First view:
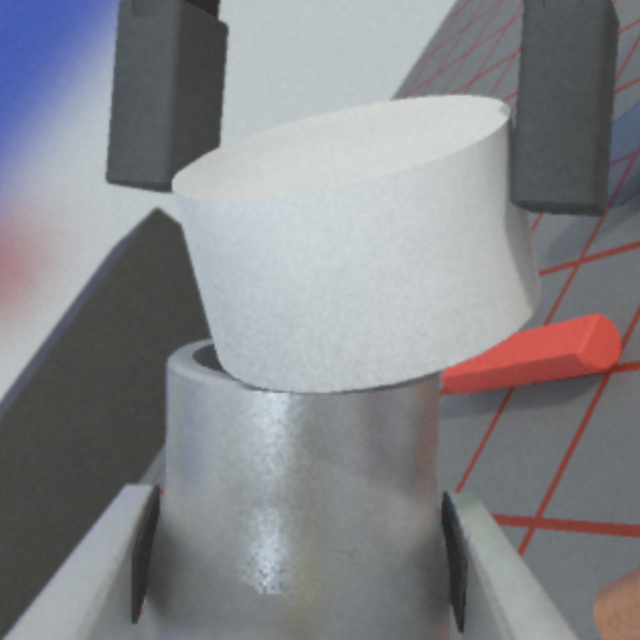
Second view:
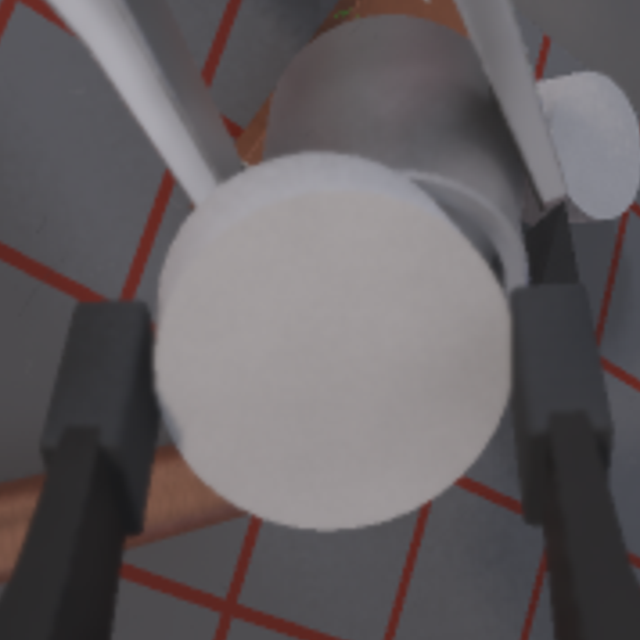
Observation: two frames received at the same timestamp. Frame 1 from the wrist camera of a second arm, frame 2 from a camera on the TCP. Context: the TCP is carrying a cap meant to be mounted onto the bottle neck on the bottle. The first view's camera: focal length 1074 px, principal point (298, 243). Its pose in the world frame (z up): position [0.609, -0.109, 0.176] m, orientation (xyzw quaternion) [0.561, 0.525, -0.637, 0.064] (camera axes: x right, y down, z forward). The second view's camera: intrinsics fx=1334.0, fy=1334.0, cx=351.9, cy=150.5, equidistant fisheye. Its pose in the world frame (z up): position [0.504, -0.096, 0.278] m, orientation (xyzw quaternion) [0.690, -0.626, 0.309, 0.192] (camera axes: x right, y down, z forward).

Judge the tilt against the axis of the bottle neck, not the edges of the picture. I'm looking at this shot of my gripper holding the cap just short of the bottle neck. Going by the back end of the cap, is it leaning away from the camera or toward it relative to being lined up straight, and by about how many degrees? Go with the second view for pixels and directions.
Toward the camera, 17°
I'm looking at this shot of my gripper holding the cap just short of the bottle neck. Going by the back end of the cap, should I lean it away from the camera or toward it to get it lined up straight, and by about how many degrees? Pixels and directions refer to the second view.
Away from the camera, 17°
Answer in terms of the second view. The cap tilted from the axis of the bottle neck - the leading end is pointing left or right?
Left
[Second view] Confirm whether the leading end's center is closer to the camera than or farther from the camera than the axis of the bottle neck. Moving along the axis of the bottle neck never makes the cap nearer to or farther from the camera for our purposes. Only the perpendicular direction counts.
Closer
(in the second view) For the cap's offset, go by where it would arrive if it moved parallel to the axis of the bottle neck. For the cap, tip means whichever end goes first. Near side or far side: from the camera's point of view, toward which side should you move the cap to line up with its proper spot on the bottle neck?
Far side
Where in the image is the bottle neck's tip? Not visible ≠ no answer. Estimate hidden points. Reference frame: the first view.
(304, 356)
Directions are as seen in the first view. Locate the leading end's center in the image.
(376, 316)
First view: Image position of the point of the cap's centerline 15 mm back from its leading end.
(354, 213)
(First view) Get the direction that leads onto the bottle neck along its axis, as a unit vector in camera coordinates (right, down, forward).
[-0.02, 1.00, 0.10]
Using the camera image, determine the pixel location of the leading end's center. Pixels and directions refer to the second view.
(316, 308)
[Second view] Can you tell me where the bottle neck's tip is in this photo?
(396, 290)
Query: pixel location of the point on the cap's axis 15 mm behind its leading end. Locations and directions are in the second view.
(328, 342)
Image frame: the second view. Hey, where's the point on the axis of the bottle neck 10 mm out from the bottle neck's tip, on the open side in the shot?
(398, 329)
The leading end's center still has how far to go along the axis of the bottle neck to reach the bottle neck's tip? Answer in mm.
7 mm
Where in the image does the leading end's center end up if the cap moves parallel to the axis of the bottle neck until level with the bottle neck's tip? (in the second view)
(317, 281)
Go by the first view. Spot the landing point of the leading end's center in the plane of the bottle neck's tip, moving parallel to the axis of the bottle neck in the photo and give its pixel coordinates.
(375, 367)
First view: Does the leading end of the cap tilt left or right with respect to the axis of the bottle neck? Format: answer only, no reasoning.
Right
